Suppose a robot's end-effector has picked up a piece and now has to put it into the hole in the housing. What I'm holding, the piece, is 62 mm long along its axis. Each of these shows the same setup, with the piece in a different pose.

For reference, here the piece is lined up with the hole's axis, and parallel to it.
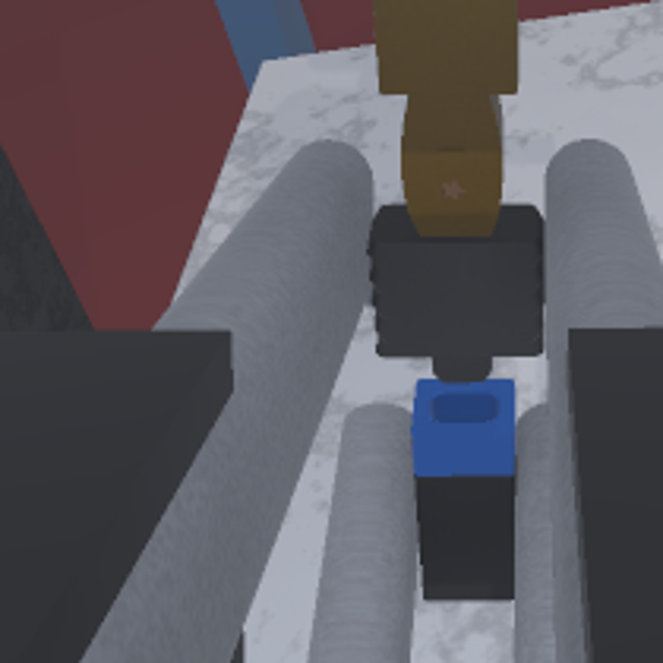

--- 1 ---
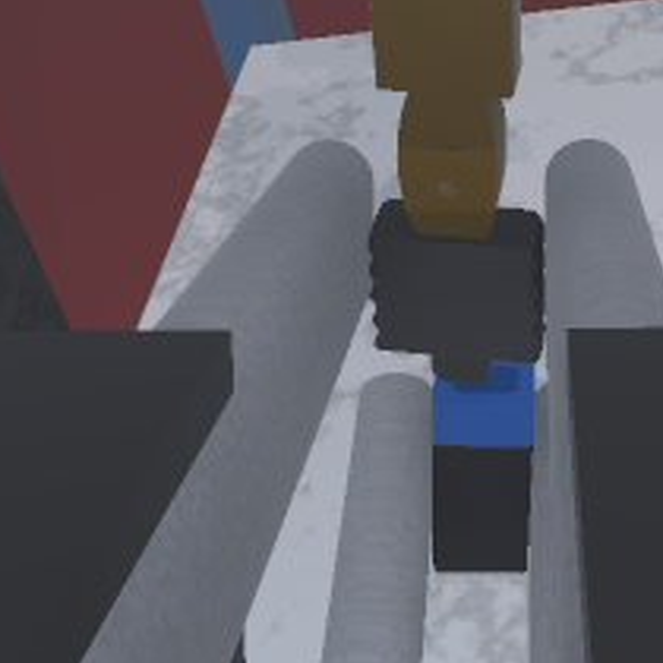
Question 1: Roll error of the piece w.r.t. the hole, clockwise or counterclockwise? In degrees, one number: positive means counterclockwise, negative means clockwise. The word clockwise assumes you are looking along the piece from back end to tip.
-8

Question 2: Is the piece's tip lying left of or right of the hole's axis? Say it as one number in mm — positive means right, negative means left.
-3

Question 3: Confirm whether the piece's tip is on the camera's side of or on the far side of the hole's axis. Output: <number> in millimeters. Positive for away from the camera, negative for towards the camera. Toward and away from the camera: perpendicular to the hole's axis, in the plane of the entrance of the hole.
-2

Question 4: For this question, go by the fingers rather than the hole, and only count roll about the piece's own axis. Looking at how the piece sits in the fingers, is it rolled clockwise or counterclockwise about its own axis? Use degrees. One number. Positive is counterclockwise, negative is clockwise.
-8

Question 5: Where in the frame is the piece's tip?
[462, 373]

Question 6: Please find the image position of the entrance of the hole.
[484, 376]

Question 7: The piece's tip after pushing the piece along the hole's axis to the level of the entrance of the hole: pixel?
[462, 389]

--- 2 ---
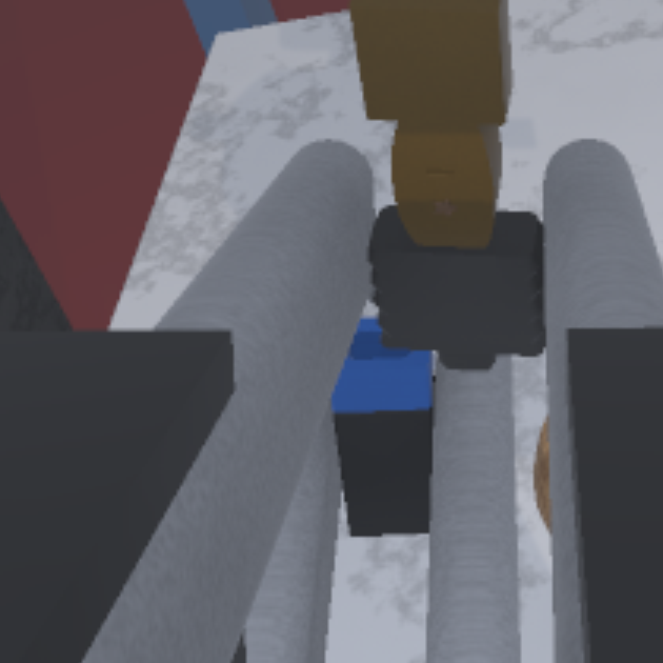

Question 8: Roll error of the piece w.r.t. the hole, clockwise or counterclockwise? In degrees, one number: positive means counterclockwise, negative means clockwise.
-8

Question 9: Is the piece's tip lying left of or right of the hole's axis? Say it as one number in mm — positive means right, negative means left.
+12

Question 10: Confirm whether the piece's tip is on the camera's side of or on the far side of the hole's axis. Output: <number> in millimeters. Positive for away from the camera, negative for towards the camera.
-6

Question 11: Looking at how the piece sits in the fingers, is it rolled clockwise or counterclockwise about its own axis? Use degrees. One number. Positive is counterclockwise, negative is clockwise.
-6

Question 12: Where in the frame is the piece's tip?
[468, 360]

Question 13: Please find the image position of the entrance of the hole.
[379, 342]

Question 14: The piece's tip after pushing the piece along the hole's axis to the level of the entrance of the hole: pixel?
[468, 362]

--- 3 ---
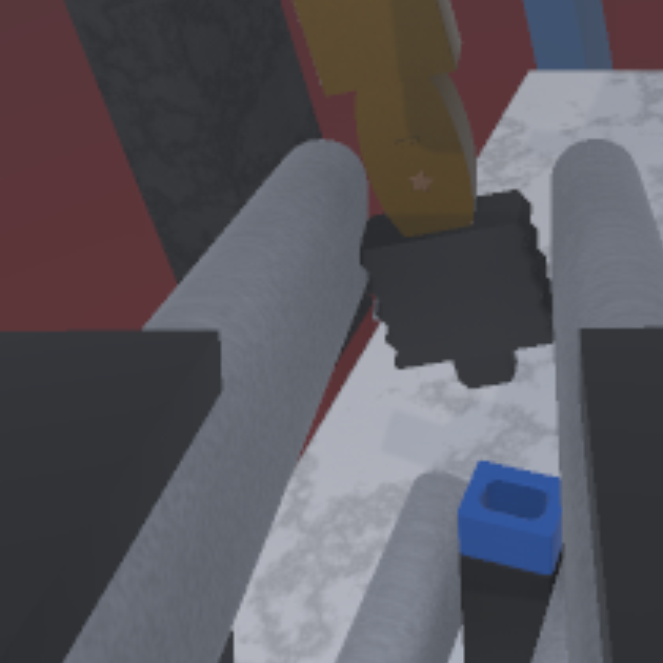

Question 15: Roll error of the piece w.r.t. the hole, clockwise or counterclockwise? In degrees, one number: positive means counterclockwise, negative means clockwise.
+15

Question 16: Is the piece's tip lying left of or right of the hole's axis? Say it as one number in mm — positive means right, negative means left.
-3

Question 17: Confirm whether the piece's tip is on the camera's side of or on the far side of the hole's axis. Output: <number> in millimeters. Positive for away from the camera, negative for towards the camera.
+2

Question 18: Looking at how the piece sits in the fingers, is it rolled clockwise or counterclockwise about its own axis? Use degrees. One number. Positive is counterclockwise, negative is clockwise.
-2

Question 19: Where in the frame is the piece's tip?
[490, 377]

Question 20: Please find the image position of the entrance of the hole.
[514, 497]

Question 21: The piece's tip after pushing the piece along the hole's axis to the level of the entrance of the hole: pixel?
[493, 489]

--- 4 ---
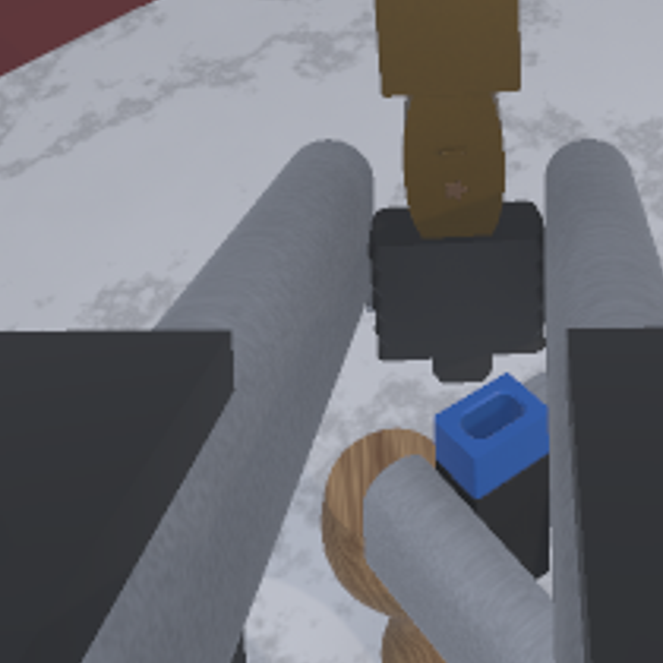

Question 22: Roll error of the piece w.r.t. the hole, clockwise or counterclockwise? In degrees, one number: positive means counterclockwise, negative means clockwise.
-36

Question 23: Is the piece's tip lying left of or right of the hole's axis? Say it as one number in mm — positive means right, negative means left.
-4

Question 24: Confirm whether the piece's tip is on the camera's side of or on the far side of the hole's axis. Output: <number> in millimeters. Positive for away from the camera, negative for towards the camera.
-4

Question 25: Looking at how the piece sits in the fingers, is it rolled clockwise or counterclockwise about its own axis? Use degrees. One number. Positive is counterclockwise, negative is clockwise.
+4

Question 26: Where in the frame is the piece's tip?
[462, 373]

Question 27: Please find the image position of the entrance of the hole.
[491, 414]

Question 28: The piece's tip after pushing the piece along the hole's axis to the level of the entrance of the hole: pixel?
[465, 436]

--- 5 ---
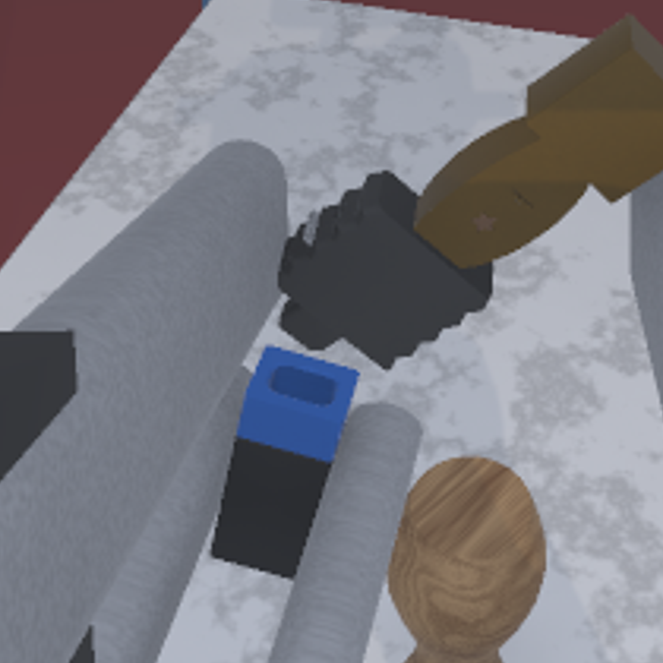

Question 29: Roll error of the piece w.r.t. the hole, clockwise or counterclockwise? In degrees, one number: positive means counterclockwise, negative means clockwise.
+7

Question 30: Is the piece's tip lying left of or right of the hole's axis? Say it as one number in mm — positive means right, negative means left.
-2

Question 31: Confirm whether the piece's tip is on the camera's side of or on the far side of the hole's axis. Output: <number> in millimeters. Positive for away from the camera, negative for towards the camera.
-3

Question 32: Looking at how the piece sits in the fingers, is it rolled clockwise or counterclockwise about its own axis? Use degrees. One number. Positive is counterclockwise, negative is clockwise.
-1

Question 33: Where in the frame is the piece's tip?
[297, 330]

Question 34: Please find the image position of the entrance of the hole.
[303, 383]

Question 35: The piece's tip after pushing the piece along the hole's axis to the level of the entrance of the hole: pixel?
[282, 395]

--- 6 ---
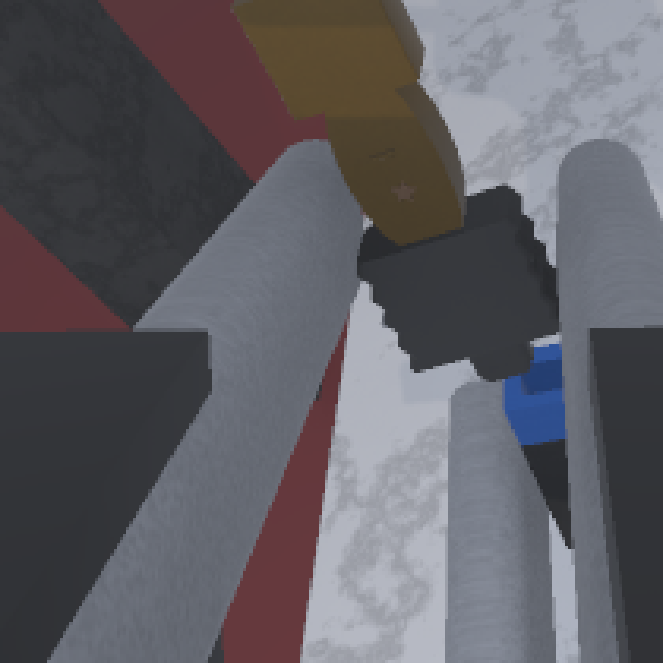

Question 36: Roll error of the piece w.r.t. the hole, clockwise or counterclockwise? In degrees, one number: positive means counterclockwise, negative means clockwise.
0

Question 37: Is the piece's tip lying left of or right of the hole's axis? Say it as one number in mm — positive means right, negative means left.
-5

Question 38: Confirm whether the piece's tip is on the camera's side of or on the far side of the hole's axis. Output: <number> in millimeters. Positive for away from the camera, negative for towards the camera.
-3

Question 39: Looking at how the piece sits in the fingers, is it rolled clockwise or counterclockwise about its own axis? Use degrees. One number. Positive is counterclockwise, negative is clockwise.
-2

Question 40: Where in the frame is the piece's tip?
[509, 368]

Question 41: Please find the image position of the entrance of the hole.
[550, 373]

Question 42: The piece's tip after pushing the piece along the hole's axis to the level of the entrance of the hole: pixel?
[525, 404]

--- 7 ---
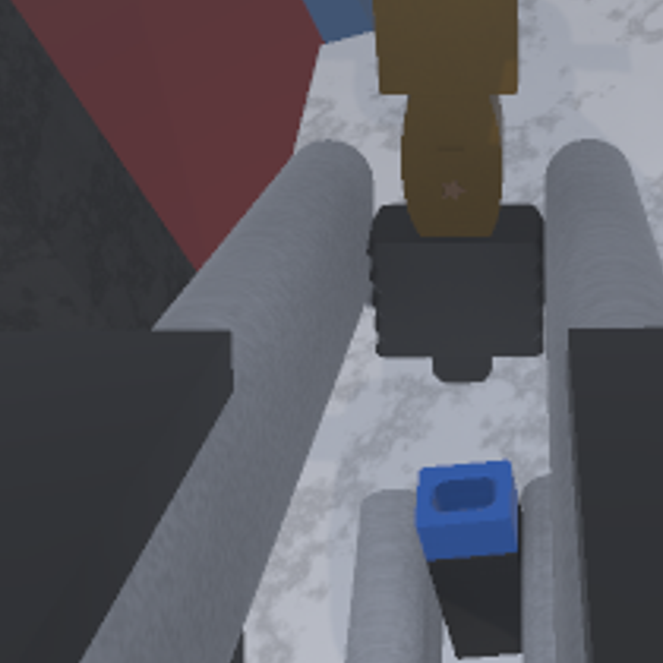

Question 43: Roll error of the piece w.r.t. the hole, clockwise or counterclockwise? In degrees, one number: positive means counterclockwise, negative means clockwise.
0

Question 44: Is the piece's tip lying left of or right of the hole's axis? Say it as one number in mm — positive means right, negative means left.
+4

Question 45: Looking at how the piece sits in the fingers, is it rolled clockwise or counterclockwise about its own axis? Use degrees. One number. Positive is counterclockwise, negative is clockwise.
0

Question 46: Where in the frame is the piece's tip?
[462, 373]

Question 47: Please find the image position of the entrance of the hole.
[463, 492]

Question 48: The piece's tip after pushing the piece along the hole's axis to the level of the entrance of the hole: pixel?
[491, 489]
